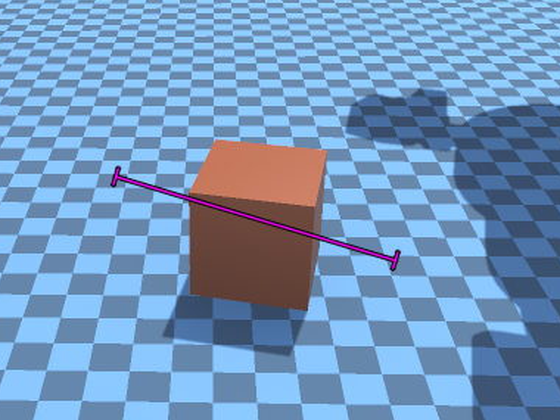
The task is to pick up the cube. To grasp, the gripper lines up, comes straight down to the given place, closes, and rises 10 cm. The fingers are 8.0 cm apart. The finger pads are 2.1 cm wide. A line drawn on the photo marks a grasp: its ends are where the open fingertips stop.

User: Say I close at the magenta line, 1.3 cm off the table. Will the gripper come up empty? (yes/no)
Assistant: no
